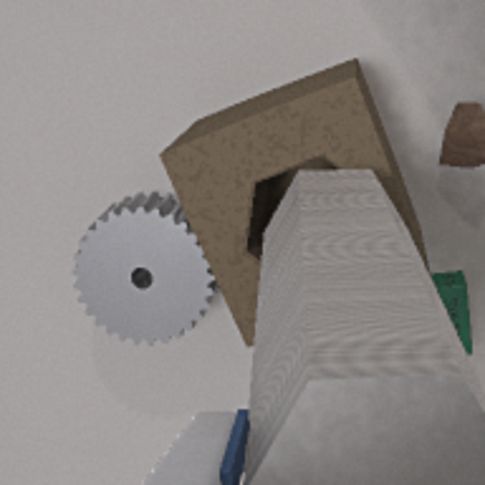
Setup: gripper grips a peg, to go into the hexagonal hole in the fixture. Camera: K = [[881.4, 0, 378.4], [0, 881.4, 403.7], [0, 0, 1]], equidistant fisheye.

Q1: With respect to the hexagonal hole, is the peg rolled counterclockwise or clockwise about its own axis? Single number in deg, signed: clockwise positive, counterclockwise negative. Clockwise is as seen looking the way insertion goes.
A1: 20.1
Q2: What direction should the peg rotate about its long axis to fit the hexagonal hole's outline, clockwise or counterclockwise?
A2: counterclockwise
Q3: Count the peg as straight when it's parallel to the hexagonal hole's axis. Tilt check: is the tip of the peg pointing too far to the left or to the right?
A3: left
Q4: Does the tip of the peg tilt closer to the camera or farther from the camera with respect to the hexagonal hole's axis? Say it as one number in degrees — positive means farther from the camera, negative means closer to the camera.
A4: 1.7
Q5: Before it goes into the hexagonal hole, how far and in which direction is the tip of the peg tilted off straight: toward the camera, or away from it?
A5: 1.7° away from the camera
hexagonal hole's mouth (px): [311, 227]
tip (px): [335, 230]
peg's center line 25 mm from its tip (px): [340, 256]
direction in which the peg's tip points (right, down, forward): [-0.10, -0.45, 0.89]
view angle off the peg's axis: 15.6 deg
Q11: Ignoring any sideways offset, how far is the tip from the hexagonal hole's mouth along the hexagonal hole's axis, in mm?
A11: Can't tell exactly at this size: probably 0 to 7 mm. A closer look would help.
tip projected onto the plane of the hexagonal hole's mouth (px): [336, 227]
